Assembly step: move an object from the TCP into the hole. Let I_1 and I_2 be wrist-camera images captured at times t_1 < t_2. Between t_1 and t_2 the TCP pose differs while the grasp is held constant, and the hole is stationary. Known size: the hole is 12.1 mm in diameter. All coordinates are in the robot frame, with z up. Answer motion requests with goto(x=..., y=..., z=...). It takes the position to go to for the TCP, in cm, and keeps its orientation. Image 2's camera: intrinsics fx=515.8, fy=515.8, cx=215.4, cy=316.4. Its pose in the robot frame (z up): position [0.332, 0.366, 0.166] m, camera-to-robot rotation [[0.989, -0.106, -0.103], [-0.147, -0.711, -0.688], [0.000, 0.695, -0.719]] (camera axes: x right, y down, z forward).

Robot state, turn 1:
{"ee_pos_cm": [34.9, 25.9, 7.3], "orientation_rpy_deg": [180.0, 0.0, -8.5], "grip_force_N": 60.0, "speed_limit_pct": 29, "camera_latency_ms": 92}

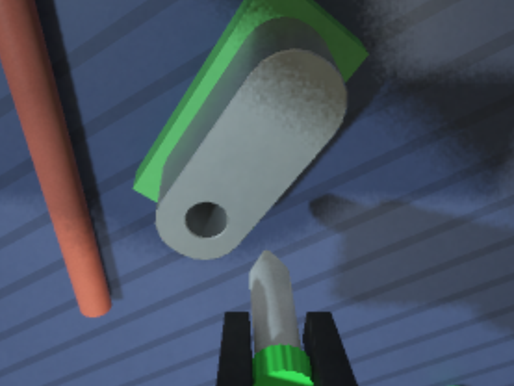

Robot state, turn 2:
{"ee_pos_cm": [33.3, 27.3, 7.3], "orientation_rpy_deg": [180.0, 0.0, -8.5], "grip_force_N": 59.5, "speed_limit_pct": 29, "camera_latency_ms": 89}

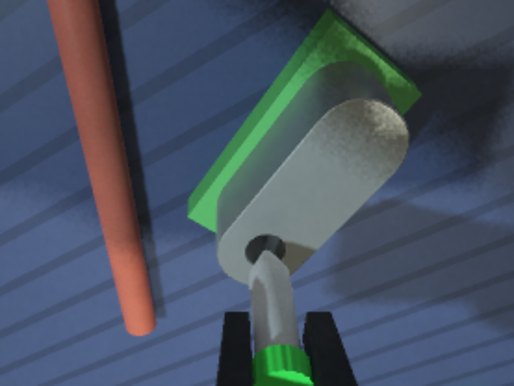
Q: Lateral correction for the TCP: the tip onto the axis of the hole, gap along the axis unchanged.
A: goto(x=33.3, y=27.3, z=7.3)
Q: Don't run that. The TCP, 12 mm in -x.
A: goto(x=32.1, y=27.3, z=7.3)
